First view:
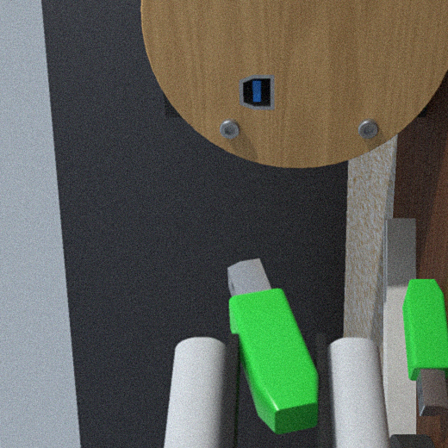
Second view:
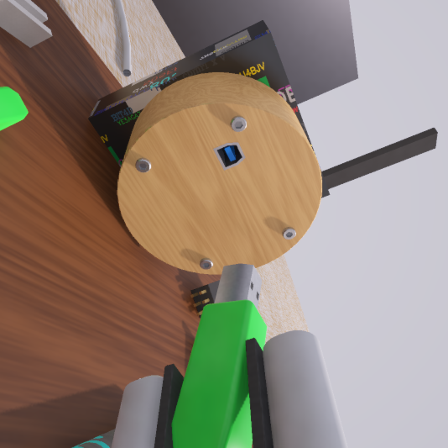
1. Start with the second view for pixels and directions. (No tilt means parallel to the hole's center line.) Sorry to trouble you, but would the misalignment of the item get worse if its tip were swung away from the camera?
No
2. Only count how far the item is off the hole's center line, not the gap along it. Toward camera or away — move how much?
7 mm away from the camera.
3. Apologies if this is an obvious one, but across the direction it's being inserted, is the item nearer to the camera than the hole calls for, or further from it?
nearer
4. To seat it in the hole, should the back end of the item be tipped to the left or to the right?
right
